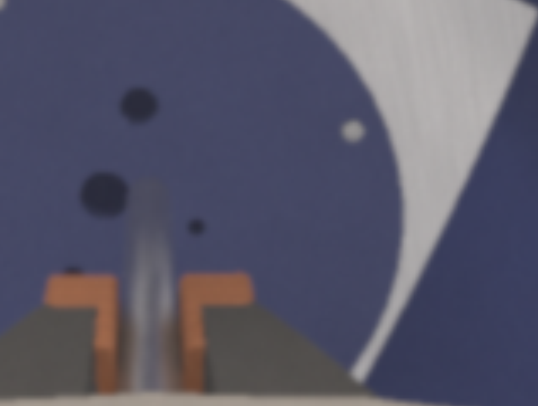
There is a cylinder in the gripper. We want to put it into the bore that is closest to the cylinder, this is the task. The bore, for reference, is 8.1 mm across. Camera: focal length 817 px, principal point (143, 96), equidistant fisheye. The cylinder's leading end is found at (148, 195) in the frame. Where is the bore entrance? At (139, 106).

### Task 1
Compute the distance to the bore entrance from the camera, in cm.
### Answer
17.7 cm

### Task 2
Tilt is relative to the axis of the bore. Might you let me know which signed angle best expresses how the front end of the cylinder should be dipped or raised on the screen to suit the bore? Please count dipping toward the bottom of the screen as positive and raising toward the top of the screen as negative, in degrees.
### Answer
+2°

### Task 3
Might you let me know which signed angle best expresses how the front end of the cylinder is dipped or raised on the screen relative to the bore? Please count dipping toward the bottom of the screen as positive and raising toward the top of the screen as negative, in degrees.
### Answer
-2°

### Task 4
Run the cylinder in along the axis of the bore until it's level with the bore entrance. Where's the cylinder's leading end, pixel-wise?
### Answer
(148, 130)

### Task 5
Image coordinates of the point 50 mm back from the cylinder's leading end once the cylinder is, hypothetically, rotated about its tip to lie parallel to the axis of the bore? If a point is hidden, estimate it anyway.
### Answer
(150, 348)

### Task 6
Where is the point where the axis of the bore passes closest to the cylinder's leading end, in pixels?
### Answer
(137, 165)

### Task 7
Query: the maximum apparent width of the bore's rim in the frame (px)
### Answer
37 px

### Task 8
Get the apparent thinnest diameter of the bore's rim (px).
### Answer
36 px

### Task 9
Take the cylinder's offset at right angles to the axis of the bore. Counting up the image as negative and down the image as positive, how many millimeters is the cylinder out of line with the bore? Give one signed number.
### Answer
+5 mm

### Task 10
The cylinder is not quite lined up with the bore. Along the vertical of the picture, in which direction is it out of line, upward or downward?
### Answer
Downward

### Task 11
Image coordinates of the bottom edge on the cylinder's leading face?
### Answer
(148, 213)

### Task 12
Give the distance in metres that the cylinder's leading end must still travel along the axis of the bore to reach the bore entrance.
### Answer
Can't tell exactly when looking along the axis: probably 0.026 to 0.044 m. A side view would help.

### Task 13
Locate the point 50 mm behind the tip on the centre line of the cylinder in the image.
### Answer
(149, 359)

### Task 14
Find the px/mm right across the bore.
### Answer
4.6
